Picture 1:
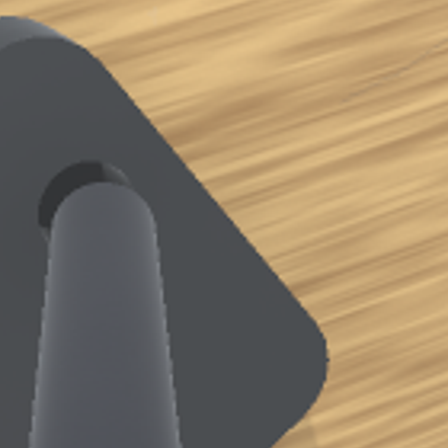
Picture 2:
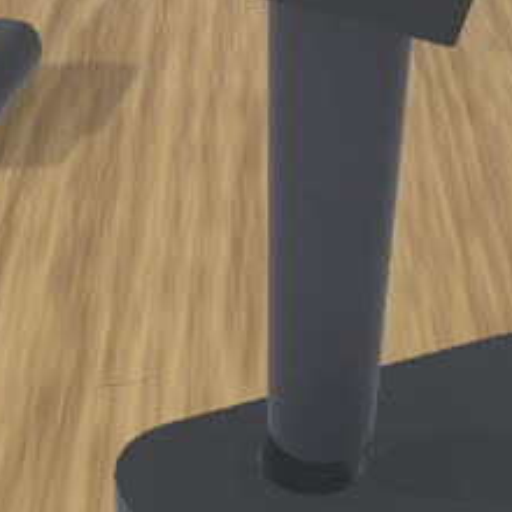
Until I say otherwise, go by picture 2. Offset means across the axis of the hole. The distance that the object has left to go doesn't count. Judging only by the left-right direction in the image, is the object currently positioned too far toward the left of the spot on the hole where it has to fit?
No

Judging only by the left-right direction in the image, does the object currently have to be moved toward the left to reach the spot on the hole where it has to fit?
Yes

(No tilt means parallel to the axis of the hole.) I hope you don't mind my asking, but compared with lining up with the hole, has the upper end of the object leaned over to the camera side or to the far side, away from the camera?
Camera side

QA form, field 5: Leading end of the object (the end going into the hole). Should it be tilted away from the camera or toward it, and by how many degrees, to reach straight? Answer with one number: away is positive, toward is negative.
-18°

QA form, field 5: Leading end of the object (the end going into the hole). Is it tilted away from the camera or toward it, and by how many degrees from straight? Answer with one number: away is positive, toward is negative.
18°
